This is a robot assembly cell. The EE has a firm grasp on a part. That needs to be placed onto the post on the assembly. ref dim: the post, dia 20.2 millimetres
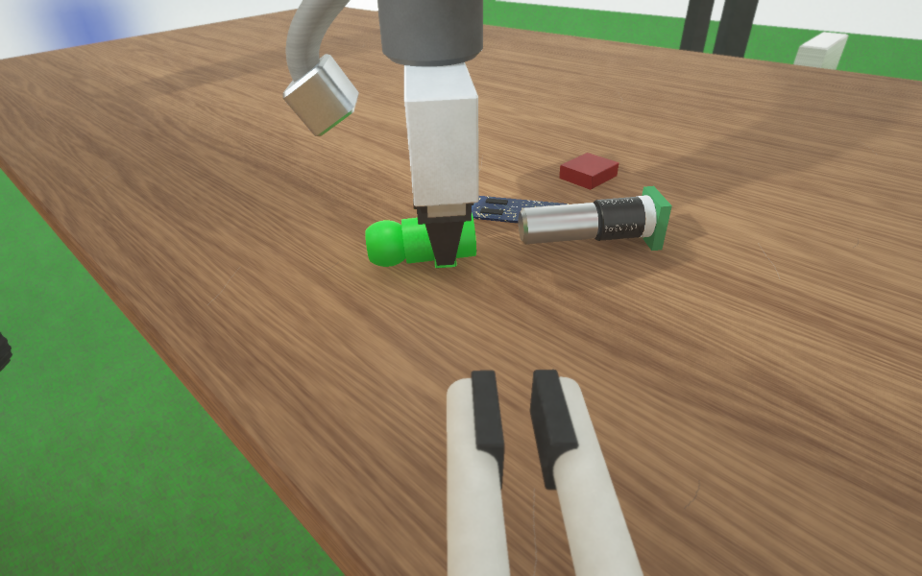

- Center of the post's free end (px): (520, 226)
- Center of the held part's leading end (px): (473, 233)
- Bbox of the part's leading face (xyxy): [470, 211, 476, 255]
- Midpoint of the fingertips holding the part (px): (443, 249)
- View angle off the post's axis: 80°
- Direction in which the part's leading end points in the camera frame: [0.99, -0.12, 0.05]
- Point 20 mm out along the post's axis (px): (485, 229)
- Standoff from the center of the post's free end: 27 mm
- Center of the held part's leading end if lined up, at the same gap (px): (472, 230)
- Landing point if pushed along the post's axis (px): (522, 229)
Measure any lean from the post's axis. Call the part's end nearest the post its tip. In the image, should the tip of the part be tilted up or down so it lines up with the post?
down
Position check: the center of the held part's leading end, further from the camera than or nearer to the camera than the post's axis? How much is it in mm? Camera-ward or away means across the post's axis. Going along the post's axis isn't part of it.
Hard to tell from this view: probably between 11 mm nearer and 3 mm further. A closer look or another angle would help.
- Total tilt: 2°
